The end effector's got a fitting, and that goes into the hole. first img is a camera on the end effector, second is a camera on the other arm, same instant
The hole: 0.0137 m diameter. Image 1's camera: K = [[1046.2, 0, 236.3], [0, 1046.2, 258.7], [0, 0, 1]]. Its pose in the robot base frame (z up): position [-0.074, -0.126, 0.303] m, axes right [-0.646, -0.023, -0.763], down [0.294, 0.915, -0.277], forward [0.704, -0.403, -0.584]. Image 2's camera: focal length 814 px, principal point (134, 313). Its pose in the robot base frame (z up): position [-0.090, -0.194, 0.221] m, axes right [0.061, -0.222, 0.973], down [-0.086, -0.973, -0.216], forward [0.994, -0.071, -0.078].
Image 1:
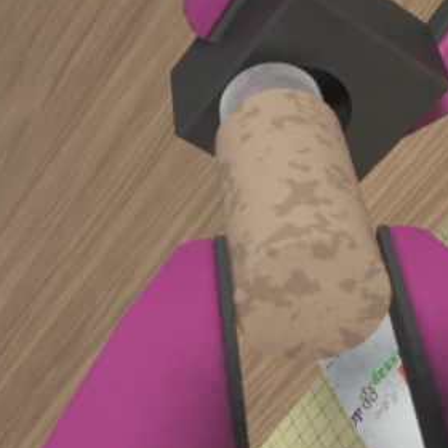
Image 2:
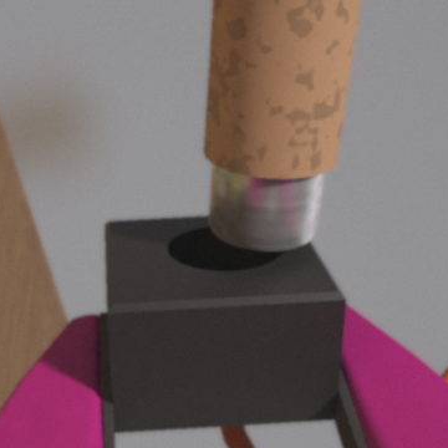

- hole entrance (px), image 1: (297, 114)
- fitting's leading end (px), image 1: (270, 107)
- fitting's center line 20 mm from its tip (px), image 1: (290, 198)
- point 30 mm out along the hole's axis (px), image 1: (335, 274)
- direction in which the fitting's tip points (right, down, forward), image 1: [-0.08, -0.60, 0.80]
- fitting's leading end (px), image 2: (261, 228)
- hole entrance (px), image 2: (224, 247)
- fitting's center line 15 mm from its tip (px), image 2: (274, 103)
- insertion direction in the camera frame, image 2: [0.04, 0.88, 0.46]
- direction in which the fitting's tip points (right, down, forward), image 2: [-0.02, 0.86, 0.51]
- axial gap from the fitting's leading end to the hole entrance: 2.0 mm
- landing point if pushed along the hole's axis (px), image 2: (261, 244)
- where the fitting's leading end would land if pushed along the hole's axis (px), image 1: (269, 98)
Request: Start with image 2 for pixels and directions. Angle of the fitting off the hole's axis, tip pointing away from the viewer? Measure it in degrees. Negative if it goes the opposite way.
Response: 3
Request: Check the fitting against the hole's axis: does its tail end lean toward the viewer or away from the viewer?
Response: toward
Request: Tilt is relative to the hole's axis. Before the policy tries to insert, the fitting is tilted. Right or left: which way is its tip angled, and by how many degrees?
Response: Left, 4 degrees
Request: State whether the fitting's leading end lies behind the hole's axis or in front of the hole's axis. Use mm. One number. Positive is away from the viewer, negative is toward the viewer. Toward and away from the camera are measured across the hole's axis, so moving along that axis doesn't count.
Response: 1.0
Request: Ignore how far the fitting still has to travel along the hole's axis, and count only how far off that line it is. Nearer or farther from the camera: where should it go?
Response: nearer
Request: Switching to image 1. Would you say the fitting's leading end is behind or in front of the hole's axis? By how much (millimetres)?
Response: 3.2 mm in front
